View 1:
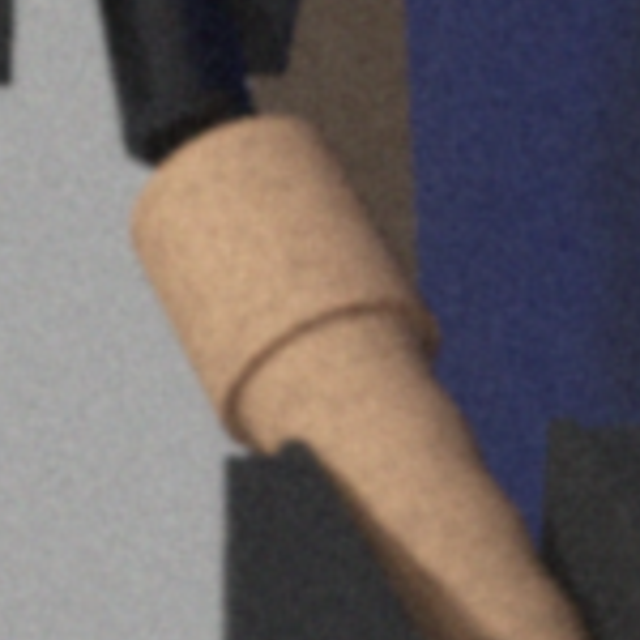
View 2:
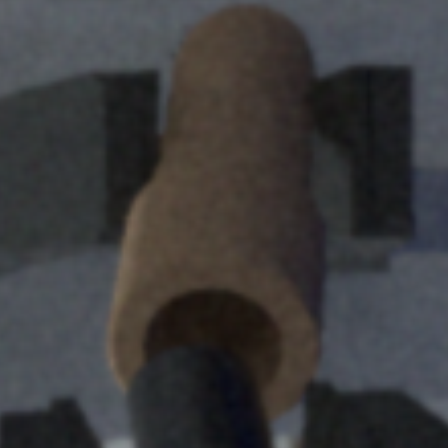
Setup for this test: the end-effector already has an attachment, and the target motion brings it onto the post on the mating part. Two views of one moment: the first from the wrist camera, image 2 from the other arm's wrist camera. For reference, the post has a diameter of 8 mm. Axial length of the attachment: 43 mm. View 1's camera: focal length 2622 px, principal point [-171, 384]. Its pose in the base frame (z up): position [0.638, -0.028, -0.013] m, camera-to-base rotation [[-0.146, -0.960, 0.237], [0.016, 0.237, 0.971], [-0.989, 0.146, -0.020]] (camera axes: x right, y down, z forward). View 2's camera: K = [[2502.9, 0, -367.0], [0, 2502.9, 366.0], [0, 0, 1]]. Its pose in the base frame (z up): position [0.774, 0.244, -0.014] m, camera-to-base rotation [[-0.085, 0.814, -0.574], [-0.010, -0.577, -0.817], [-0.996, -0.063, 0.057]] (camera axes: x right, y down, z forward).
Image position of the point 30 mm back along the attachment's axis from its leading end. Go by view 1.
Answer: [454, 609]
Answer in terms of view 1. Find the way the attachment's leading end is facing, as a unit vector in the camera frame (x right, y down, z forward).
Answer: [-0.29, -0.76, 0.59]
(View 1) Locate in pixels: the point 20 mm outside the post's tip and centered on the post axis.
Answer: [250, 437]
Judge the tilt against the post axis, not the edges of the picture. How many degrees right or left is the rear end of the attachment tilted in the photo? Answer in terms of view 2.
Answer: 10° right.
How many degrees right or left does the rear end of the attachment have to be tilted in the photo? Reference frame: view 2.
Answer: 10° left.
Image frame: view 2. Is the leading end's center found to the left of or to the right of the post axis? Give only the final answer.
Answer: Right
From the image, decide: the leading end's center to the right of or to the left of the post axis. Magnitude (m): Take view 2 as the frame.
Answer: Right, 0.002 m
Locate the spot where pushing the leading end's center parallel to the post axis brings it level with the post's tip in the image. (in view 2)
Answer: [221, 380]
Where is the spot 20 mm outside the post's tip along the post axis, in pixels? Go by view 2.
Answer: [147, 207]
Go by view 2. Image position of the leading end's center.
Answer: [212, 348]
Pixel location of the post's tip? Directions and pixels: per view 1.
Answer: [192, 145]
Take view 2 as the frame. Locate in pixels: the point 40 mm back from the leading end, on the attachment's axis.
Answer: [243, 81]
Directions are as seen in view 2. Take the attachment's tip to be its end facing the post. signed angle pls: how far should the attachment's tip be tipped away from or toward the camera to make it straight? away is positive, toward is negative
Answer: +9°
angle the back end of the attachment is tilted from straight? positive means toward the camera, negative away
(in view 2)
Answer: -9°
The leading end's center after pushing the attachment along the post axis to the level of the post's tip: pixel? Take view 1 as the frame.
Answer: [222, 148]
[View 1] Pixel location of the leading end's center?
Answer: [231, 194]
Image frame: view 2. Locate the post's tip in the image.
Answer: [189, 387]
